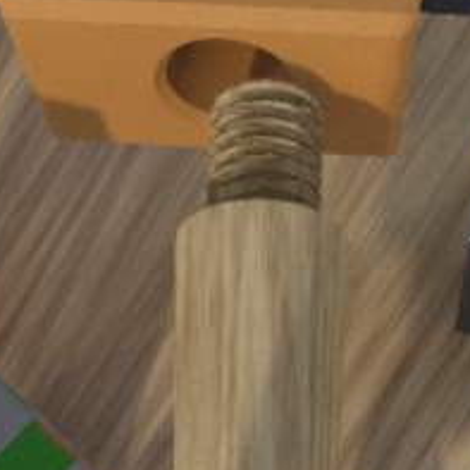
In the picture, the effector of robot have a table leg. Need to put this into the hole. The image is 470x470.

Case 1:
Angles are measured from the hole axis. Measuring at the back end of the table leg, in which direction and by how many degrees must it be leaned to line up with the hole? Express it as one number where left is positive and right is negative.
+3°
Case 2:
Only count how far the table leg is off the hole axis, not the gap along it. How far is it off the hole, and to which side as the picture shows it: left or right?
5.7 mm to the right
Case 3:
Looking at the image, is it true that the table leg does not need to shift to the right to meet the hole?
Yes
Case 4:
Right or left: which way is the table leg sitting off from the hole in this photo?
right
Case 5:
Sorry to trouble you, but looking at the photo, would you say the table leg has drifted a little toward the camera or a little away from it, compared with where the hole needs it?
toward
